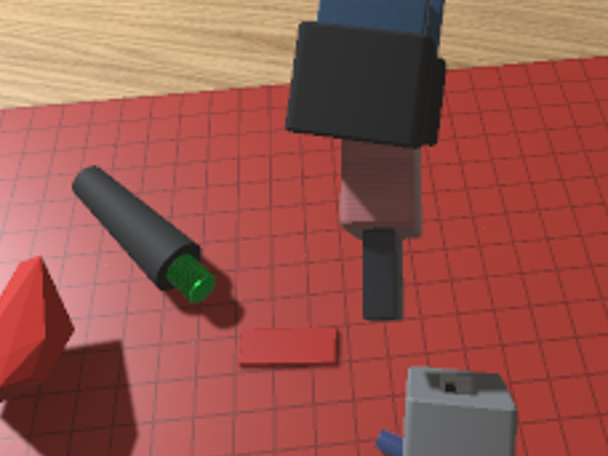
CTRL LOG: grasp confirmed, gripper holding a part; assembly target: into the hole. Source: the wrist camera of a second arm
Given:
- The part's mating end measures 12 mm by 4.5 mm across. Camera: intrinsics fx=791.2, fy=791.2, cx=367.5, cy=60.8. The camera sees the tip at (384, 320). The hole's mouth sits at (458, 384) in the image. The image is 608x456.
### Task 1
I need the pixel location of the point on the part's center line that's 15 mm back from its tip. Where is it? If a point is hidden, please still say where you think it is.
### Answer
(383, 212)
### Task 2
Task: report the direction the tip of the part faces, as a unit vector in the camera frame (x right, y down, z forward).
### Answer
[0.00, 0.95, -0.33]
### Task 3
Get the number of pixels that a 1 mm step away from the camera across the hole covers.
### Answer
1.5
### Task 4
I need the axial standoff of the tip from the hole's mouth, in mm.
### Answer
8
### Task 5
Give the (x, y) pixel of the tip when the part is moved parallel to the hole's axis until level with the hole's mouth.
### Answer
(380, 381)
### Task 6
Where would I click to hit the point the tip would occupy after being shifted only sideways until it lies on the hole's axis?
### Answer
(461, 324)
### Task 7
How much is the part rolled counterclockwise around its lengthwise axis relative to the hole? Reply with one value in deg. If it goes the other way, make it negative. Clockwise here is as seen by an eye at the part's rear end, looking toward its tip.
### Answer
-4
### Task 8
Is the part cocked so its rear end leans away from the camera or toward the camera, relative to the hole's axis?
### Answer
Away
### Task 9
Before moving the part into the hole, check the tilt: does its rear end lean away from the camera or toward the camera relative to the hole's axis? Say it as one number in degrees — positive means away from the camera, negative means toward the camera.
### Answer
8
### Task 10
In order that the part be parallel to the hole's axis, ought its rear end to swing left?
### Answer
No
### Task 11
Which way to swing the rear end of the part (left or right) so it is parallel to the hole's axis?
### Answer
Right
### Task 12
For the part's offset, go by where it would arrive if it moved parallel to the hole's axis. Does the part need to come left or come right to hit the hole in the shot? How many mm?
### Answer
Right, 11 mm
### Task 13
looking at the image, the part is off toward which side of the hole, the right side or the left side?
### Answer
the left side
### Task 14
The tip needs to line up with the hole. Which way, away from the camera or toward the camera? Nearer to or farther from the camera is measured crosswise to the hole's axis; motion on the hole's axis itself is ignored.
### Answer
Away
